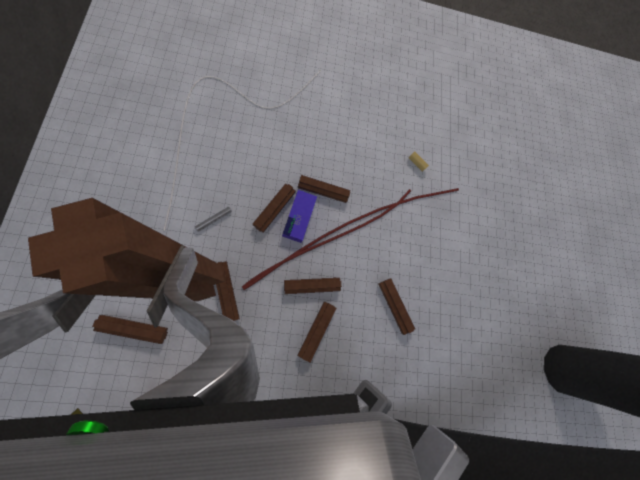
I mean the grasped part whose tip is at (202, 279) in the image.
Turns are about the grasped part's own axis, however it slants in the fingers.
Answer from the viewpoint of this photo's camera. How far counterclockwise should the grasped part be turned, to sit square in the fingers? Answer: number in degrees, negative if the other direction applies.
-15
